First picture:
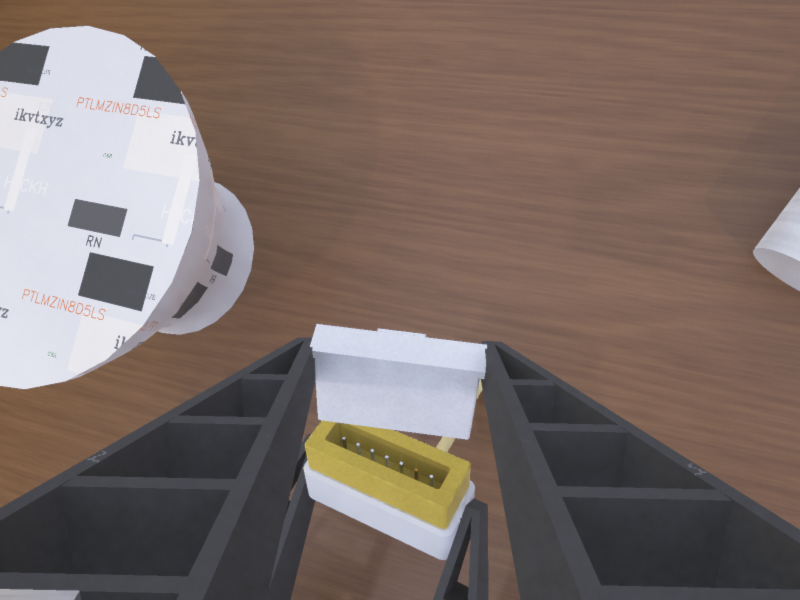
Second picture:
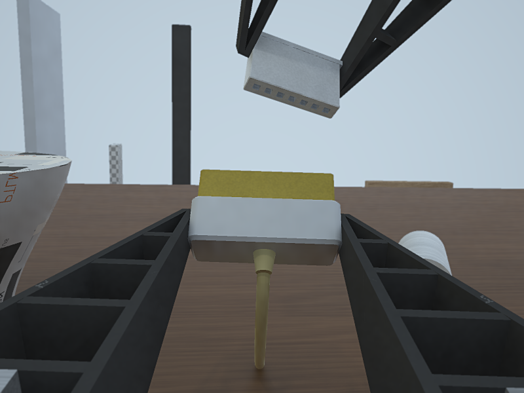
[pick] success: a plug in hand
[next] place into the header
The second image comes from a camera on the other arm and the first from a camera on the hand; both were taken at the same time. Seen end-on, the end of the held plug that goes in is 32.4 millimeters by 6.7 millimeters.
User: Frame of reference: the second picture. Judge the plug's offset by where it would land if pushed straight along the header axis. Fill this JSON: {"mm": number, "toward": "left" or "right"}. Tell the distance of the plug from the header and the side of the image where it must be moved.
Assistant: {"mm": 7.7, "toward": "left"}

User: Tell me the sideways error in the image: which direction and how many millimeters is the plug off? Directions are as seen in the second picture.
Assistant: Right, 7.7 mm

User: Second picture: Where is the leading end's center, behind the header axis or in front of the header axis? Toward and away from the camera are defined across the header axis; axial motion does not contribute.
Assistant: In front

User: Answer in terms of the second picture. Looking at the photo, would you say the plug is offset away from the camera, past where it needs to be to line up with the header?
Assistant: No

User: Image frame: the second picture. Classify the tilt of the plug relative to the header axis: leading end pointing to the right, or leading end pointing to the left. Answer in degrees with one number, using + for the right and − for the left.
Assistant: -3

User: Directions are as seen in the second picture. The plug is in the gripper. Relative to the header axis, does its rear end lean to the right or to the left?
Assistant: Right

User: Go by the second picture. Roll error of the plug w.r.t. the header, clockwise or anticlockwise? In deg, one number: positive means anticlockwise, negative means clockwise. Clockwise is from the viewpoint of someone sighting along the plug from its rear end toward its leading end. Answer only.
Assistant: 20

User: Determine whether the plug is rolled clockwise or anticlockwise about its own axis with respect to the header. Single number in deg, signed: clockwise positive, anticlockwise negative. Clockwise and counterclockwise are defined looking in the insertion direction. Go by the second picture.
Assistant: -20

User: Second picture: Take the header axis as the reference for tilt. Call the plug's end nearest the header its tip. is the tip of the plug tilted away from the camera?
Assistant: no

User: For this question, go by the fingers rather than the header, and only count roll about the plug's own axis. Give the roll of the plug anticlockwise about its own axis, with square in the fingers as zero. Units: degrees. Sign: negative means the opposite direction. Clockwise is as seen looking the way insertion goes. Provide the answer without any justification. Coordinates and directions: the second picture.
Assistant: -7

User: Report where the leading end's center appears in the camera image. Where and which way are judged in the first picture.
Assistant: x=395, y=418

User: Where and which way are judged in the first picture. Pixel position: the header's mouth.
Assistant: x=386, y=453

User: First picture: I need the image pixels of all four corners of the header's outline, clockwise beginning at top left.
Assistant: x=338, y=419, x=451, y=468, x=439, y=490, x=323, y=439

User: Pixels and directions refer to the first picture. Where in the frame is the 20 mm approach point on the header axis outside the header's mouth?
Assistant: x=383, y=404

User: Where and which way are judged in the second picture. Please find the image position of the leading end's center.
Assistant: x=292, y=98

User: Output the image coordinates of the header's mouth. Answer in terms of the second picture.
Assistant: x=266, y=183

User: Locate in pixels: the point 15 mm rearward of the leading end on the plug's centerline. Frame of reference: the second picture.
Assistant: x=294, y=67

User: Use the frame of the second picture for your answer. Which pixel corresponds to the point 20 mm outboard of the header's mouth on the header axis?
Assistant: x=268, y=132

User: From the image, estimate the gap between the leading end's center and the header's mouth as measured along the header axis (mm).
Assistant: 28.3

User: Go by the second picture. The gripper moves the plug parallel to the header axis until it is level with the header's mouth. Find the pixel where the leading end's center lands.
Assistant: x=291, y=170

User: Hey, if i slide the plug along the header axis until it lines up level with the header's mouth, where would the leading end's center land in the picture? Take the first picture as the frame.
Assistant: x=398, y=489
